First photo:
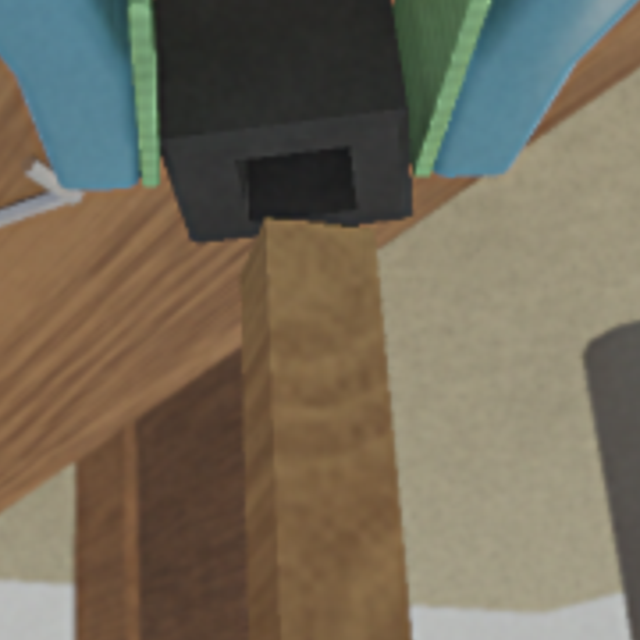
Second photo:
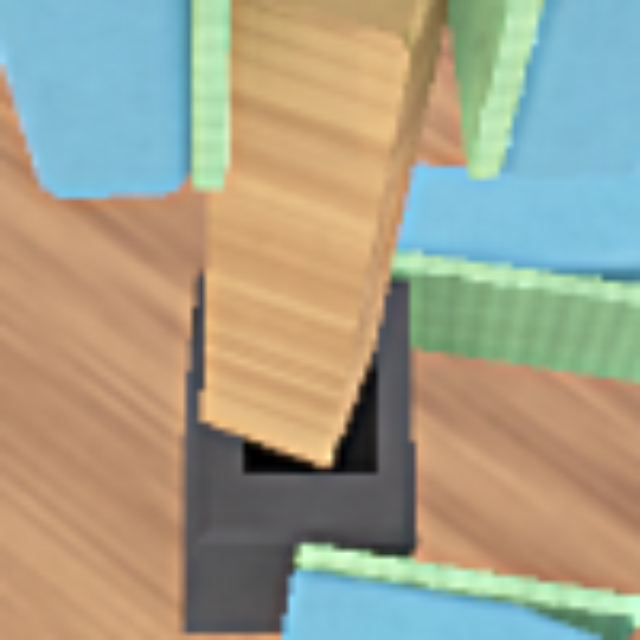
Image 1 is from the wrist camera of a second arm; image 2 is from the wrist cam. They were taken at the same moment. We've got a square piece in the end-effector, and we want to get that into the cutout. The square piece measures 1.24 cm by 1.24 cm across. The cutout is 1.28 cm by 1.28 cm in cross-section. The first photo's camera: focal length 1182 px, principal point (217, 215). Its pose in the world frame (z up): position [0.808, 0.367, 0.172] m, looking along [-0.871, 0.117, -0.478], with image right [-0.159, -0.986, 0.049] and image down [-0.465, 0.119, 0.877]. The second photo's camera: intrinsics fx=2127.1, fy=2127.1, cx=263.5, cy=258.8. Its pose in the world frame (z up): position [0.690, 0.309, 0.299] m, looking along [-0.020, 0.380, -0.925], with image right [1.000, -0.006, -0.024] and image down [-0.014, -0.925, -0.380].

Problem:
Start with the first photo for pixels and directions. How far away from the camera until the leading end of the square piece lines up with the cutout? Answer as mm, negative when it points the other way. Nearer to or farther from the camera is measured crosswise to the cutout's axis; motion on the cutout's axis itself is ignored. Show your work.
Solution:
The first photo: leading end at (305, 247), cutout at (298, 186)
The second photo: leading end at (288, 387), cutout at (310, 409)
Let g be the gap along the axis, d the offset away from the first photo's camera, and s the offset to the right in the first photo
s ≈ 0.2 mm
In the first photo it looks 7.0 mm out along the axis: 0.82 g + 0.57 d = 7.0
In the second photo it looks -2.6 mm across the axis (right is positive): -0.98 d + 0.21 s = -2.6
Solving: g = 6.7 mm, d = 2.7 mm
So: -2.7
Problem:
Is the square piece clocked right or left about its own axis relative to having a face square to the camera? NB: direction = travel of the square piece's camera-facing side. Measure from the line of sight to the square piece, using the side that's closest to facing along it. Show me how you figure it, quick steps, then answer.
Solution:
Across its leading end, its midline runs from (257, 242) to (352, 252)
Square to the camera, that would run from (256, 250) to (354, 244)
So it's rolled about 17° right
So: right
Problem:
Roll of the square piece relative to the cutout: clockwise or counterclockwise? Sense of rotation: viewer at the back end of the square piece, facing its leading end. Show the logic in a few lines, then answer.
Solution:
Across its leading end, its midline runs from (257, 242) to (352, 252)
Matched to the cutout, that would run from (257, 251) to (354, 243)
So it's rolled about 21° clockwise
So: clockwise
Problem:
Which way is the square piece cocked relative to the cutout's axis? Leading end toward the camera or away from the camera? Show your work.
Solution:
If it were straight, the square piece would be seen about 58° from end-on
It's seen about 60° from end-on
Its back end leans 60 - 58 = 2° away from the camera, so its leading end points toward the camera
So: toward
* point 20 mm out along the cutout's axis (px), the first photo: (311, 341)
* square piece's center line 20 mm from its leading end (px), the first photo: (314, 413)
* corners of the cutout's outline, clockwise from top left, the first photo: (234, 160), (349, 146), (357, 210), (250, 223)
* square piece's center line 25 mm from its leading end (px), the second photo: (302, 281)
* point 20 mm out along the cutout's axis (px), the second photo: (331, 337)
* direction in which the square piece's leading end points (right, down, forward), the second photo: [-0.04, 0.41, 0.91]
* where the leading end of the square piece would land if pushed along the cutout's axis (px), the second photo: (282, 410)
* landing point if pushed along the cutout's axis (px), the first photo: (301, 199)
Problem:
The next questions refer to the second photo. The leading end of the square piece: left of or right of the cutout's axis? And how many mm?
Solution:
2.6 mm left
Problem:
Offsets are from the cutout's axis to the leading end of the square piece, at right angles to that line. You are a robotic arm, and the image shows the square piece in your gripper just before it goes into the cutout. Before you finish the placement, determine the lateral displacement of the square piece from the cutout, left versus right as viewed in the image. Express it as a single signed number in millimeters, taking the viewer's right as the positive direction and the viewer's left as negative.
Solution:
-2.6 mm
